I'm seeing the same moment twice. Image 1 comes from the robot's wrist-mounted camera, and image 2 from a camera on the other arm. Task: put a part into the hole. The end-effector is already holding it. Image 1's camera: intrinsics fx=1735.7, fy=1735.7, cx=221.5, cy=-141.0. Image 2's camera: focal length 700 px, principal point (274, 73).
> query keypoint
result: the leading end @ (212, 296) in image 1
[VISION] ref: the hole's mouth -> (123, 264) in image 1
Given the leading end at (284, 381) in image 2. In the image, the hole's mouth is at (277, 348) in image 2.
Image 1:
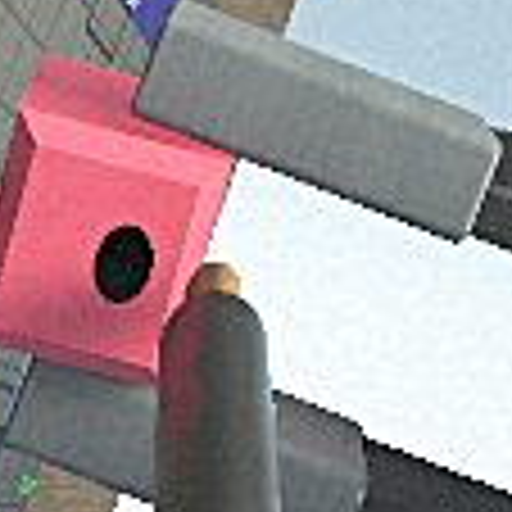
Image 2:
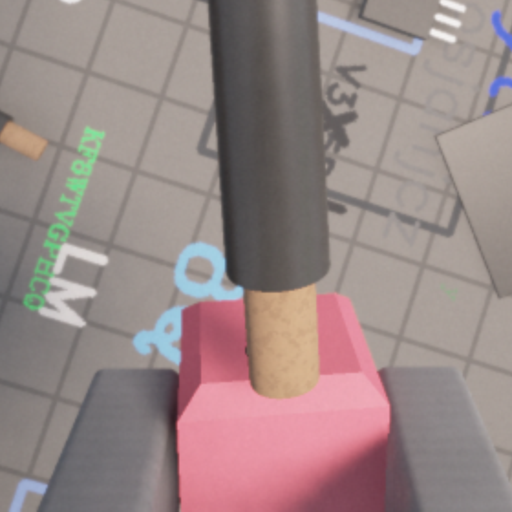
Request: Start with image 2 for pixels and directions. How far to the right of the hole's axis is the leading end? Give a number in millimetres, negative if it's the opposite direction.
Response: 0.8
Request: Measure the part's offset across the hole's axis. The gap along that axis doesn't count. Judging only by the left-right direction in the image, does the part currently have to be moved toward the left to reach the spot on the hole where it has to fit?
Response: Yes
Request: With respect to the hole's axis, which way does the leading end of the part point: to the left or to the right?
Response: Right
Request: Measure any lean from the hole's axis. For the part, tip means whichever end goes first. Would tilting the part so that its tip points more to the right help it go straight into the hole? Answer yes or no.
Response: no
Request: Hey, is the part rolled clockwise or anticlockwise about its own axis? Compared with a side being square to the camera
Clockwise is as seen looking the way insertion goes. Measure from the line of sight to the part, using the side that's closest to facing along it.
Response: Anticlockwise
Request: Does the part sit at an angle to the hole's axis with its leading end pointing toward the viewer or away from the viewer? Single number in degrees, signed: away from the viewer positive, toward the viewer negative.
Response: 0
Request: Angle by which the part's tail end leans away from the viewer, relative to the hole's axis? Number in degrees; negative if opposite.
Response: 0
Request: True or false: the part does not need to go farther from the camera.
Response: False
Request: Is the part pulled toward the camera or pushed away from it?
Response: pulled
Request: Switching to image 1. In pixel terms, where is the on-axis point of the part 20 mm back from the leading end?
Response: (213, 388)
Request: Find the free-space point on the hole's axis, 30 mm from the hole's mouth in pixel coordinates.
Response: (110, 380)
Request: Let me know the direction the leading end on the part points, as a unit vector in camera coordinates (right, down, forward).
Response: [-0.01, -0.09, 1.00]
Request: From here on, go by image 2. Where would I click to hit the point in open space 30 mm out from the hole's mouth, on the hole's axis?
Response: (277, 77)
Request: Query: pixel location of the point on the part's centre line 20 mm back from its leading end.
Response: (273, 187)
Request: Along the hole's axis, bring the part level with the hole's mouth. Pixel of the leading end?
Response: (284, 400)
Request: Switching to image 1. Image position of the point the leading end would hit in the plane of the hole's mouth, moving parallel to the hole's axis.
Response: (211, 289)
